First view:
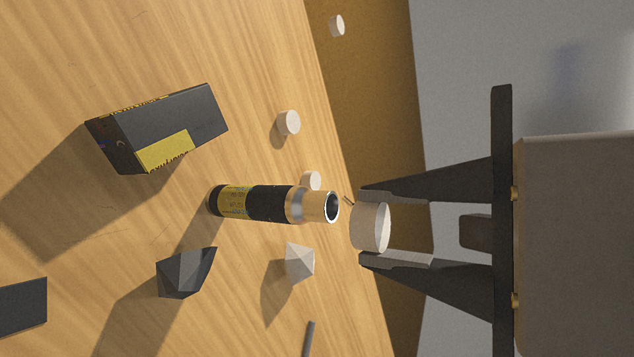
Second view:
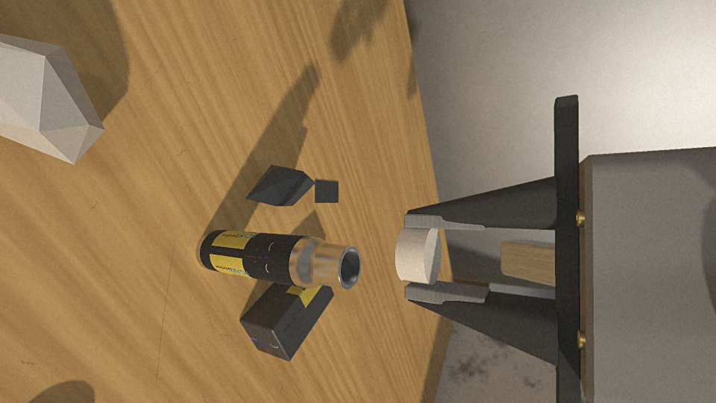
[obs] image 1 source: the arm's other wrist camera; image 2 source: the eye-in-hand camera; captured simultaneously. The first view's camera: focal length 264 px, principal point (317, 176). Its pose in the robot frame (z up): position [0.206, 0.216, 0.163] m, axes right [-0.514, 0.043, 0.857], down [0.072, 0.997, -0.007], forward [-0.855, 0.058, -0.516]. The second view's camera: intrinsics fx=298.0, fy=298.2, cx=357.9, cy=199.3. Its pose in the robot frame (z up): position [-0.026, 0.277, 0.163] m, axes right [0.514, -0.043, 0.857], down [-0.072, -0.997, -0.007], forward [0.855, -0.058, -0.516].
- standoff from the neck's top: 20.1 mm
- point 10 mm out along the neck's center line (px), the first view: (349, 208)
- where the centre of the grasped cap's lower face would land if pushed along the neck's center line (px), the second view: (364, 249)
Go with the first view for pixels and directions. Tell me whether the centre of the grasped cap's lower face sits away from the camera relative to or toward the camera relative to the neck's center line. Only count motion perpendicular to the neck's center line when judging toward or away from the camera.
toward
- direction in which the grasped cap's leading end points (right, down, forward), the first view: [-0.86, 0.01, 0.52]
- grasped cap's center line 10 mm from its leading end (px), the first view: (379, 226)
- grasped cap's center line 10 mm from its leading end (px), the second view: (428, 255)
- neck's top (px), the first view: (332, 207)
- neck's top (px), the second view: (350, 267)
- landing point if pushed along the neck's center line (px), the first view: (321, 221)
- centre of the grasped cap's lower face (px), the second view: (405, 252)
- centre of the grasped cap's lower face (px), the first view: (358, 224)
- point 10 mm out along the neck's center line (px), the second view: (371, 270)
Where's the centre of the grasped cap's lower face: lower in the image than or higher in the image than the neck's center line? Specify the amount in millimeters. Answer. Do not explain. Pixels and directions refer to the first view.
lower, 7.7 mm
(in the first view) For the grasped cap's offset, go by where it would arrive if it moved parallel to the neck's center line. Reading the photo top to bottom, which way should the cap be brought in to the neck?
Toward the top
